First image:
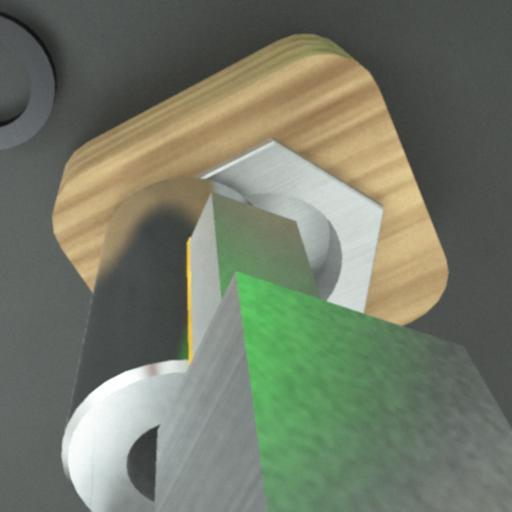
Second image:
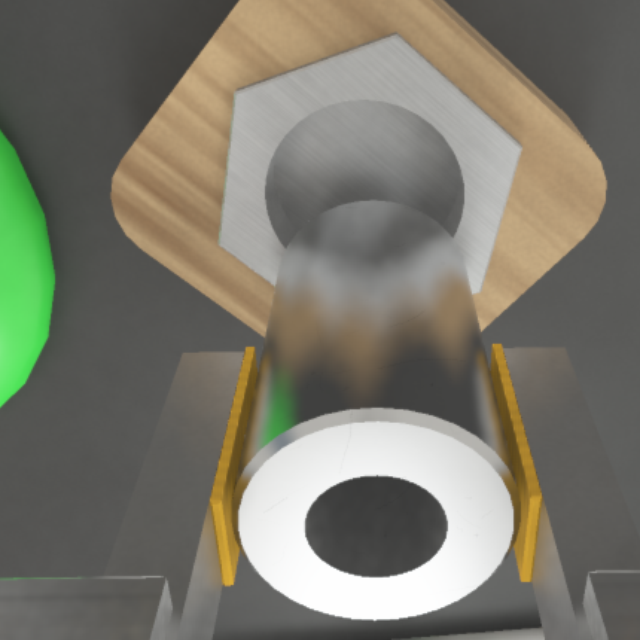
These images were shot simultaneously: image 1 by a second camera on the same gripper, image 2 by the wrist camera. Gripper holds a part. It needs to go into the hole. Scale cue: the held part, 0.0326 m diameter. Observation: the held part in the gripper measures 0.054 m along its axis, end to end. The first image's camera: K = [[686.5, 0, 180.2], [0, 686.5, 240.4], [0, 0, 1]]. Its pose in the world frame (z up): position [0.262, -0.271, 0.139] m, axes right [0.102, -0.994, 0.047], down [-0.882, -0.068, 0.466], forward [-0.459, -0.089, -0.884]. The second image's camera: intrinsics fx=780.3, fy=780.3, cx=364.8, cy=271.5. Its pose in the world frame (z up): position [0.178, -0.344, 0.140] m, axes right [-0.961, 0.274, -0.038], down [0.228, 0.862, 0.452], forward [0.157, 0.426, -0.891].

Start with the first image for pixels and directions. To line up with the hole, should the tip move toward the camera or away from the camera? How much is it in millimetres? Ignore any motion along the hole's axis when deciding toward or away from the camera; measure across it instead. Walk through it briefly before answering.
The first image: tip at (186, 254), hole at (261, 267)
The second image: tip at (372, 287), hole at (364, 198)
Let g be the gap along the axis, d the offset away from the first image's camera, and s the offset to the right in the first image
s ≈ -13.8 mm
In the first image it looks -6.6 mm out along the axis: 0.52 g + 0.85 d + 0.08 s = -6.6
In the second image it looks 15.0 mm out along the axis: 0.37 g - 0.59 d - 0.72 s = 15.0
Solving: g = 1.7 mm, d = -7.5 mm
=> away, 7.5 mm

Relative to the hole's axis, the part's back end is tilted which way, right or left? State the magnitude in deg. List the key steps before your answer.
Tip at (186, 254)
30 mm back along its center line: (188, 350)
If it were straight, that would be at (197, 346)
The difference has a component of 9.8 px left
At about 6.38 px/mm, that's 9.8 / 6.38 = 1.5 mm
Its back end leans asin(1.5 / 30) = 3° that way, so its tip points right
=> left, 3 deg
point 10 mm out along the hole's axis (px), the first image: (269, 294)
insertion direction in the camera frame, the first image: [-0.05, -0.47, 0.88]
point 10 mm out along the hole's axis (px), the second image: (361, 222)
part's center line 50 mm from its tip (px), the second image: (375, 505)
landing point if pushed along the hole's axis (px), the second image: (372, 283)
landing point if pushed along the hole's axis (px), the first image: (186, 250)
